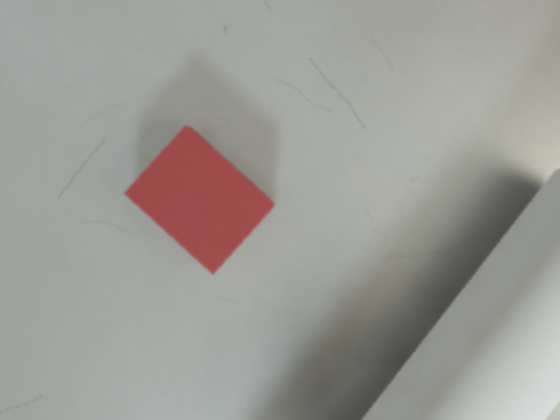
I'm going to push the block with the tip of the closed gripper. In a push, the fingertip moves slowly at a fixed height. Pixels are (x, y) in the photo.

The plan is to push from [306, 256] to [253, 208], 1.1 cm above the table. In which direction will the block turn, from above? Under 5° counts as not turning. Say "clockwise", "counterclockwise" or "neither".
counterclockwise
